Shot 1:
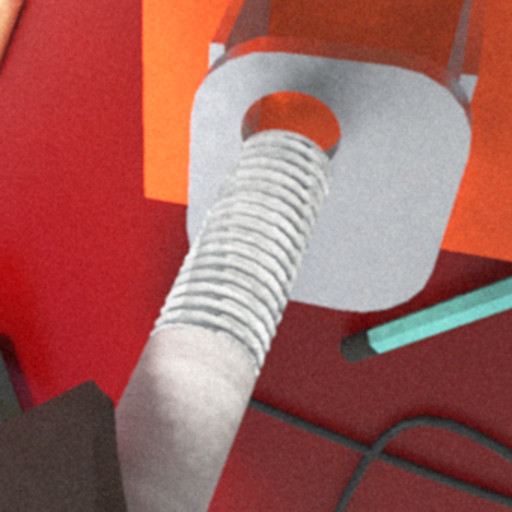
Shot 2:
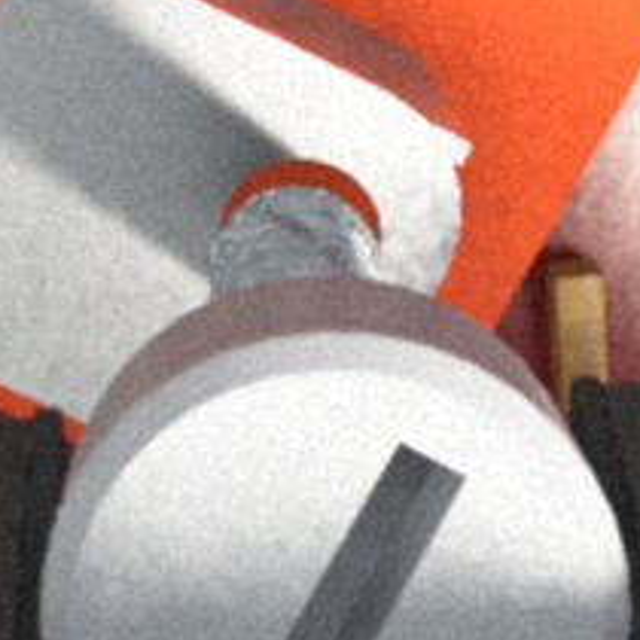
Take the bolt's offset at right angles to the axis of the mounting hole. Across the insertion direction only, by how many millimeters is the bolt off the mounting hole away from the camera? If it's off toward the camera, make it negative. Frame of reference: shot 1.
+0.8 mm
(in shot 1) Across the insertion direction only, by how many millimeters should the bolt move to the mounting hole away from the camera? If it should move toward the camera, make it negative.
-0.8 mm
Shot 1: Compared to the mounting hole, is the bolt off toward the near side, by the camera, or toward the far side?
Toward the far side, 0.8 mm.
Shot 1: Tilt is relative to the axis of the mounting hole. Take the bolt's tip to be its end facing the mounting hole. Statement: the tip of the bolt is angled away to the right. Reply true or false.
true
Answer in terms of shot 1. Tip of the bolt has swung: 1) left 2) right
2
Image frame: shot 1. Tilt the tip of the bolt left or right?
Left
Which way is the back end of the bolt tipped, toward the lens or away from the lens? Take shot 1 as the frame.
Away from the lens
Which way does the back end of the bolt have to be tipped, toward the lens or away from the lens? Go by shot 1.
Toward the lens
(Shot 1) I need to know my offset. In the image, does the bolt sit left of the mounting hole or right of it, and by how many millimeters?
Right of it, 1.0 mm
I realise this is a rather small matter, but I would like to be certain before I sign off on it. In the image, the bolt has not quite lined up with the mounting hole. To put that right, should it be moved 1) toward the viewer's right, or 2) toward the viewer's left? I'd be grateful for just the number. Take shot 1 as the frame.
2
